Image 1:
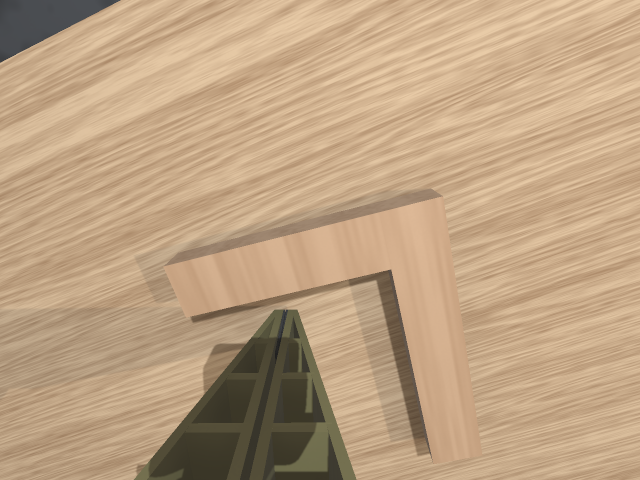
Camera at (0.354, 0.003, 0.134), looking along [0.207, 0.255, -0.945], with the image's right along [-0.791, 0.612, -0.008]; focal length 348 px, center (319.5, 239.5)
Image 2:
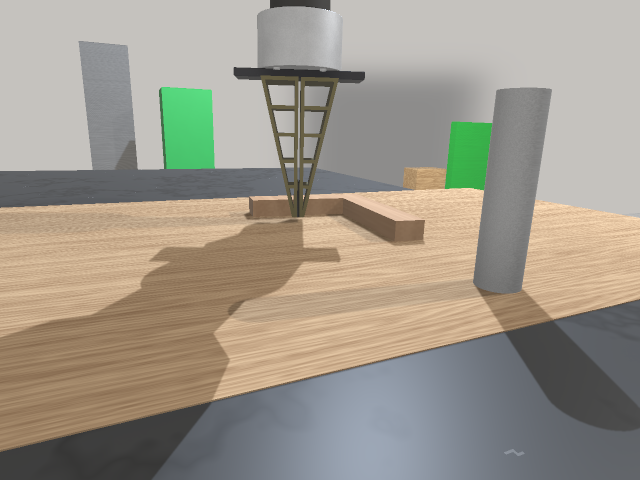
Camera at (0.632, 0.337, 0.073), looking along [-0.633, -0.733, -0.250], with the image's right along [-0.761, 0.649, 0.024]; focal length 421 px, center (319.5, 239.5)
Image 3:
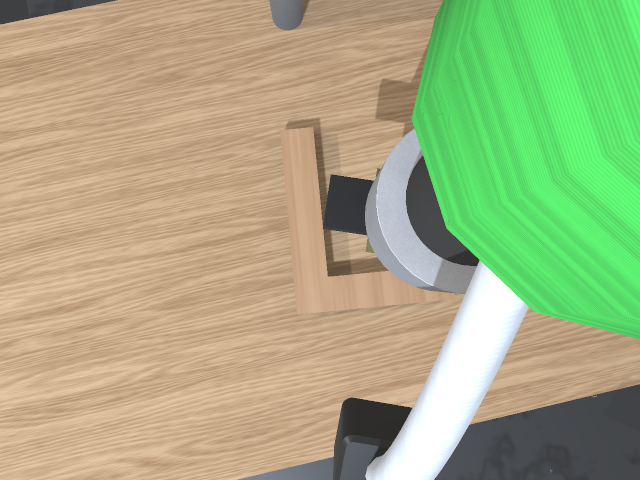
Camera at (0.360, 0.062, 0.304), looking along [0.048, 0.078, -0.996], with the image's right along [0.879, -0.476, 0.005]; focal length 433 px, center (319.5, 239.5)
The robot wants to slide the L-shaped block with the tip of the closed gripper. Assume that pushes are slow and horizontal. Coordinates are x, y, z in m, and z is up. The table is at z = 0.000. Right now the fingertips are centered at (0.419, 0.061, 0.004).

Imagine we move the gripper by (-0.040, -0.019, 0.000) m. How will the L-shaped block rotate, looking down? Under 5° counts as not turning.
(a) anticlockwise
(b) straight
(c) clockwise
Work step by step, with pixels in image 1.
The push goes from (286, 327) to (333, 241).
In image 1, it goes mostly up.
The center of mass is at (374, 309). Projected to the push's height, it's at (373, 305).
The push's line passes left of the center of mass.
Pushing up, left of the center of mass, turns it clockwise.
Answer: c

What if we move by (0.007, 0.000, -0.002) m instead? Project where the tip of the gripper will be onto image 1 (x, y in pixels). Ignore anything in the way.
(275, 332)

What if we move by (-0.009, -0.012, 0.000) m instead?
(285, 295)

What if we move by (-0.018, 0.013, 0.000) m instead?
(338, 325)
